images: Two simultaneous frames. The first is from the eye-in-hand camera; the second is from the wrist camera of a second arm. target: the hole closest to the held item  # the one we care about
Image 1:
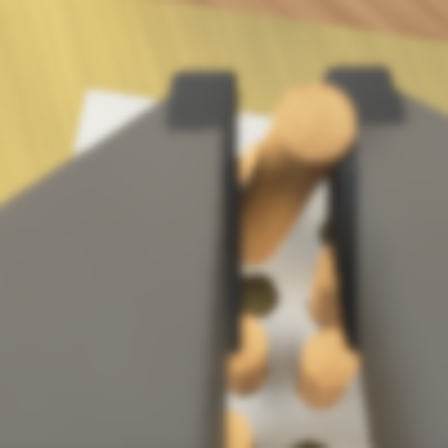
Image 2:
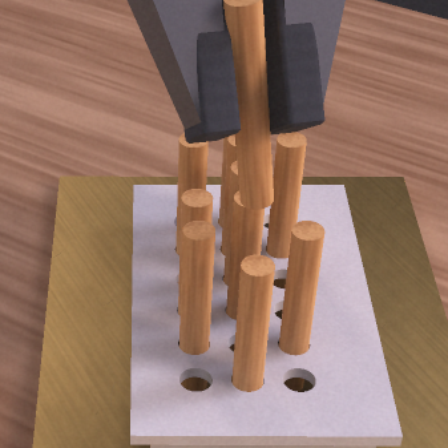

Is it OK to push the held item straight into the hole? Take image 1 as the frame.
Not yet. Swing the held item's top 7° left, pivoting on its tip. Then slide it straight in.
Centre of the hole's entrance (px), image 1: (255,295)
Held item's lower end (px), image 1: (252,237)
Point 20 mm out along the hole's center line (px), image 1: (254,264)
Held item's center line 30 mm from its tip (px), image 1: (299,150)
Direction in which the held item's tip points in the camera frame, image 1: [-0.13, 0.32, 0.94]
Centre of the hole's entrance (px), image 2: (244,343)
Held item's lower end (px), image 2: (257,199)
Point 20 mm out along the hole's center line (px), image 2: (251,261)
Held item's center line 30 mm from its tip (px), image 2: (246,40)
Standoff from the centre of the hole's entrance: 33.5 mm
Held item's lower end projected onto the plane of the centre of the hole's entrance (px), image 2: (244,344)
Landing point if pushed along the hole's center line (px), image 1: (254,295)
